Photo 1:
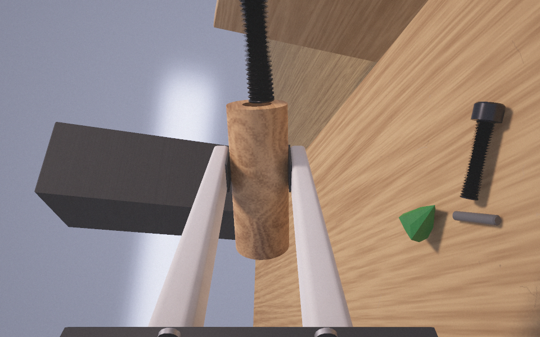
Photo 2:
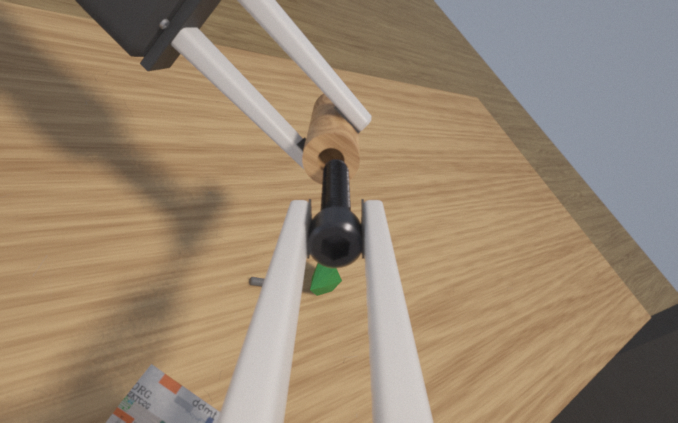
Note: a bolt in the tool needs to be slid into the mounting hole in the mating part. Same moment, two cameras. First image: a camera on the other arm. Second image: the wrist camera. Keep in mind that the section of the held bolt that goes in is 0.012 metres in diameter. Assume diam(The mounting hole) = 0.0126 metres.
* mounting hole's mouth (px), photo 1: [256, 103]
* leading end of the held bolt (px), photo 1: [261, 101]
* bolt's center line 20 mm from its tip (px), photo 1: [257, 53]
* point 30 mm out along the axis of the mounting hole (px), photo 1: [253, 29]
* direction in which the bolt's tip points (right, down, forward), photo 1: [0.07, 0.94, 0.35]
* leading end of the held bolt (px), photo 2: [335, 170]
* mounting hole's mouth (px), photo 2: [330, 160]
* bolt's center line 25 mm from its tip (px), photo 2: [335, 194]
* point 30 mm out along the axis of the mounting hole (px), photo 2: [328, 191]
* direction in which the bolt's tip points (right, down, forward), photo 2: [0.00, -0.47, 0.88]
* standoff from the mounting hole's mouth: 0.4 mm
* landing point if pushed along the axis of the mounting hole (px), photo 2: [335, 170]
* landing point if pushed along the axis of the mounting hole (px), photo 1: [261, 101]
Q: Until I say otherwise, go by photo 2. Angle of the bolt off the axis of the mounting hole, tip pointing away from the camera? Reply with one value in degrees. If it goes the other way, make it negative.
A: 2
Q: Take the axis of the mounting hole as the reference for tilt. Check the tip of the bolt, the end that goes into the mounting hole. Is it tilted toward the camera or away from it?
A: Away from it
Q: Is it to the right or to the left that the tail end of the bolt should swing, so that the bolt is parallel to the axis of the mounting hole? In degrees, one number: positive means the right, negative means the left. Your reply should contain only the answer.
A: -1
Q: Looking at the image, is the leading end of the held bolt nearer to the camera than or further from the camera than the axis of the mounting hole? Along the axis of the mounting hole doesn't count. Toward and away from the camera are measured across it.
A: further
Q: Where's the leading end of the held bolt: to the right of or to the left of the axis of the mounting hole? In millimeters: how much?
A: 2.6 mm right
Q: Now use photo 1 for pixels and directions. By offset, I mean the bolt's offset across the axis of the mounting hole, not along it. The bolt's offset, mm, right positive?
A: 2.0 mm
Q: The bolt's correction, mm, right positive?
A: -2.0 mm
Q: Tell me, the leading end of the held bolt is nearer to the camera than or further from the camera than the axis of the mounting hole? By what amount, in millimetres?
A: 4.9 mm further
